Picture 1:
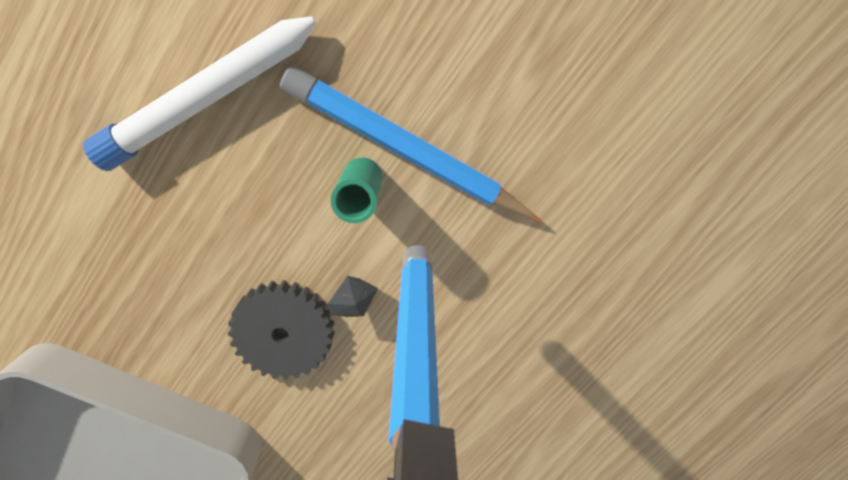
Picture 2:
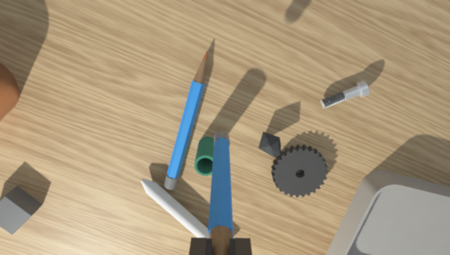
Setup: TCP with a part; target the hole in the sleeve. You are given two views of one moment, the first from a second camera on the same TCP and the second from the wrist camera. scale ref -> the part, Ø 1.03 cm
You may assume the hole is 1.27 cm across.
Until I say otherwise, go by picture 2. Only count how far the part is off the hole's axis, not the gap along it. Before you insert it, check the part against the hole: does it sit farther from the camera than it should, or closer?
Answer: Closer
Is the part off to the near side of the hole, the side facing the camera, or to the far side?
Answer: near
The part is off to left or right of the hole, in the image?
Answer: Right
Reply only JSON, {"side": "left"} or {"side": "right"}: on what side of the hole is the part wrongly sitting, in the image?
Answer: {"side": "right"}
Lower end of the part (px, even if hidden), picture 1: [417, 257]
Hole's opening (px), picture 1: [353, 201]
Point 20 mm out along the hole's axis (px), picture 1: [346, 219]
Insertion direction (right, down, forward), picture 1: [-0.01, -0.35, 0.94]
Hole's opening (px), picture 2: [205, 165]
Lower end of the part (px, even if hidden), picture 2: [221, 137]
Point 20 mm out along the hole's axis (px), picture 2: [203, 179]
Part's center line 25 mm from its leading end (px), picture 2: [221, 153]
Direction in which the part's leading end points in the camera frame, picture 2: [0.00, -0.34, 0.94]
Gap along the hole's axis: 10.3 mm
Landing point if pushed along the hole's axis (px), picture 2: [222, 131]
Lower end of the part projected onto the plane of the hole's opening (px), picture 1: [417, 247]
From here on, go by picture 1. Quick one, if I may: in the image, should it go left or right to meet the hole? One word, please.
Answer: left
